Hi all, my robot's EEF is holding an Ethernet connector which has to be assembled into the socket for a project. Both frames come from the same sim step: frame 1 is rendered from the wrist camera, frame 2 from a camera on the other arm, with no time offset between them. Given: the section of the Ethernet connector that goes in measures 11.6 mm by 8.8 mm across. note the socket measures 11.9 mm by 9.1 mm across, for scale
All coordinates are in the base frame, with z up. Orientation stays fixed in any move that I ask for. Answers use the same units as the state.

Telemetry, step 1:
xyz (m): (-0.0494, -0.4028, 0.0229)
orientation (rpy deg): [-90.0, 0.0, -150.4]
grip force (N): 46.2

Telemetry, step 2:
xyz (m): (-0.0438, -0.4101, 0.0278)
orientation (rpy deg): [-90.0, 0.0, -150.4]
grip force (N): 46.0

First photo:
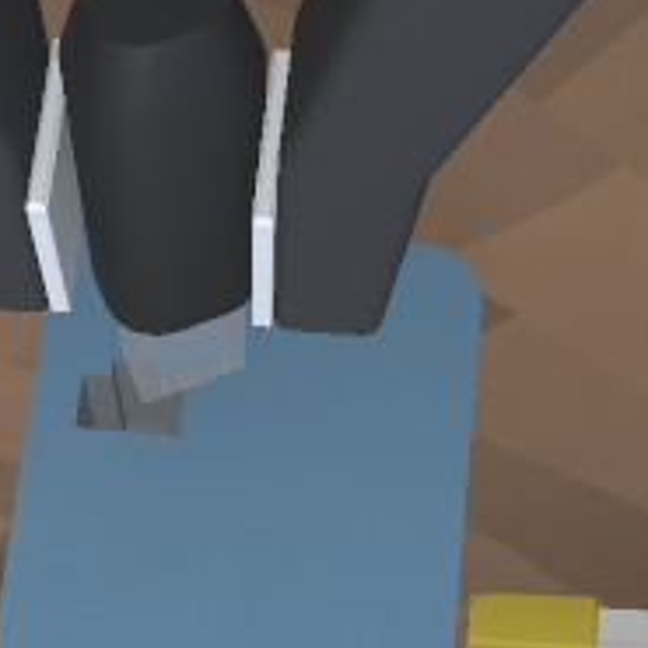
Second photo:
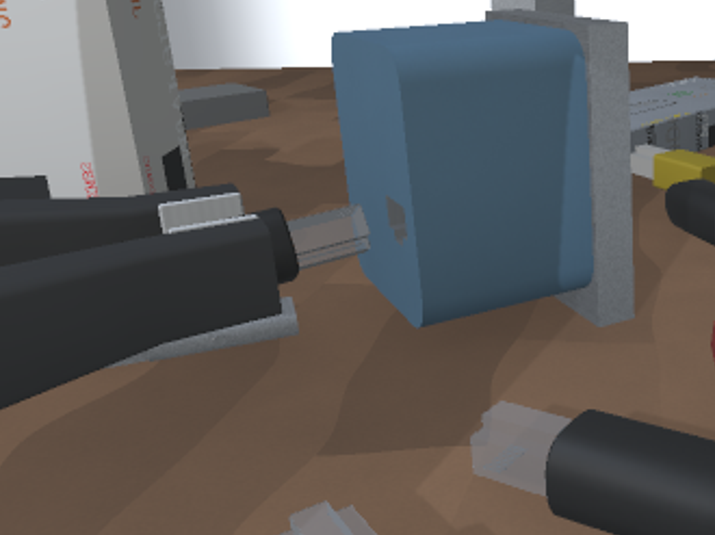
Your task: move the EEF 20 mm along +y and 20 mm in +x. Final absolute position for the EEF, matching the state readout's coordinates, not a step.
(-0.0238, -0.3901, 0.0278)
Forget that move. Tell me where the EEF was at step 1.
(-0.0494, -0.4028, 0.0229)
